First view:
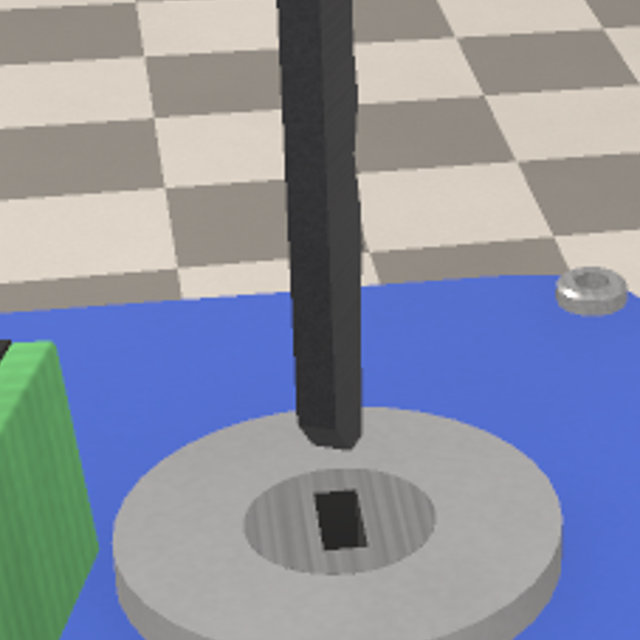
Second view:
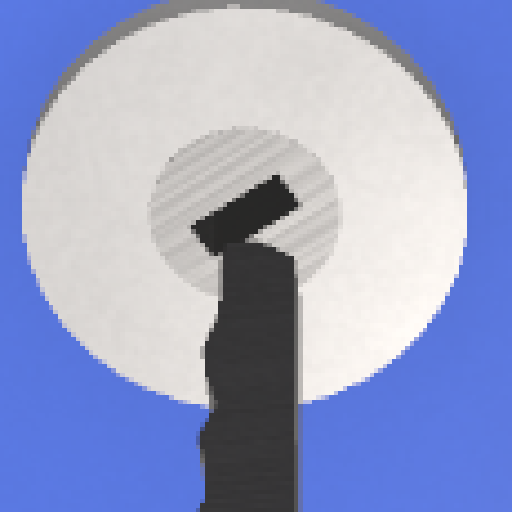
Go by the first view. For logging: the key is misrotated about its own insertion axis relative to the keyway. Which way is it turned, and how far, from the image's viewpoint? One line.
clockwise 27 degrees
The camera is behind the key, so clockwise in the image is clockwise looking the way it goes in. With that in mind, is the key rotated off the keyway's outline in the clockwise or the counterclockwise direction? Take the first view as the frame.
It's rotated off in the clockwise direction.
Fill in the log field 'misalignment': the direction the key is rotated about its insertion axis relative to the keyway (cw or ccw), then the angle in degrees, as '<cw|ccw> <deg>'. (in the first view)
cw 27
